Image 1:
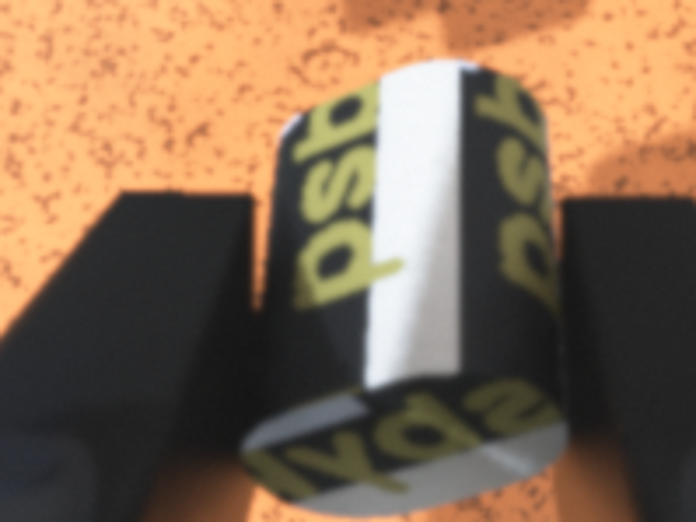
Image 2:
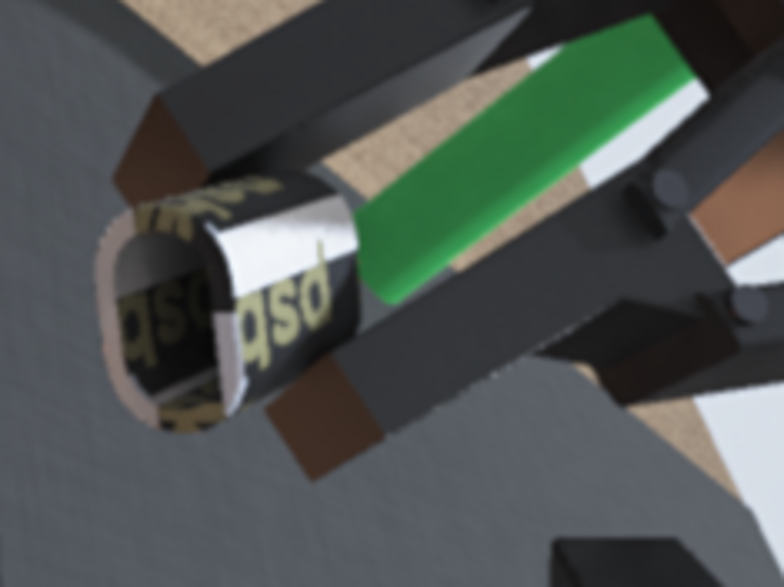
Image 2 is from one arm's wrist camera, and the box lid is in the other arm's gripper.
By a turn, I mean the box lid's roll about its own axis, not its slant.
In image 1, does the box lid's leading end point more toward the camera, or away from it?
Away

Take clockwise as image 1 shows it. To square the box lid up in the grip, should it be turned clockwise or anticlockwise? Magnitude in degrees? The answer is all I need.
Clockwise, 32°

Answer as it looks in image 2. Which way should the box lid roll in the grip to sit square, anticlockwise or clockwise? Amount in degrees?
Anticlockwise, 32°

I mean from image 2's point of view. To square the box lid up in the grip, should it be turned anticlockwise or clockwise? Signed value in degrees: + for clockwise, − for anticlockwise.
-32

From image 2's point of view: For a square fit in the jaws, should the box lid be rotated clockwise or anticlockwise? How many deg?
Anticlockwise, 32°
